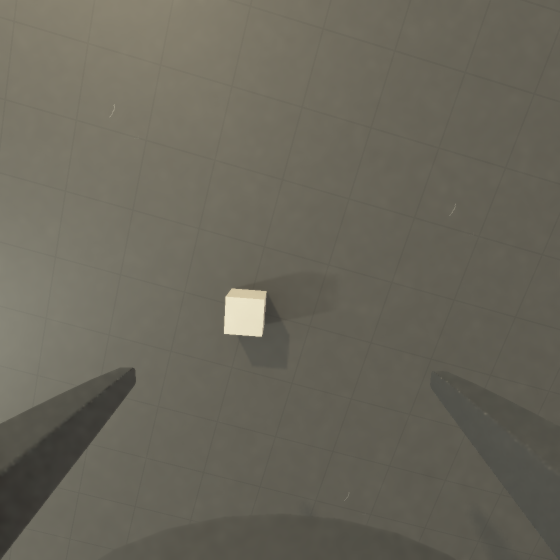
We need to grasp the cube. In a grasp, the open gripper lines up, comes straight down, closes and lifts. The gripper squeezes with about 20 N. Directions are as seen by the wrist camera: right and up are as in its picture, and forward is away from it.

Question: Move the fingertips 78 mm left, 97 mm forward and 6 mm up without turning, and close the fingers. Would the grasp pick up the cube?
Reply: No

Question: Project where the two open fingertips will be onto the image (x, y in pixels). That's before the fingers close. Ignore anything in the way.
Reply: (83, 324) and (247, 325)

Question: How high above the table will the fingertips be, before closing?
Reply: 14 mm
